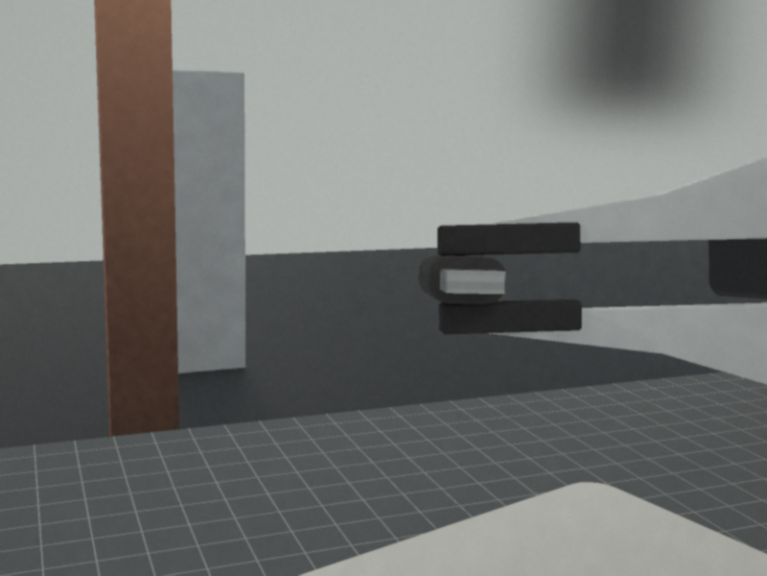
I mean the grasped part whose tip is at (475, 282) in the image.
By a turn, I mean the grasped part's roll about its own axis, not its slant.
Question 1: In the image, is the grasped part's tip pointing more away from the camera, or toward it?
Toward
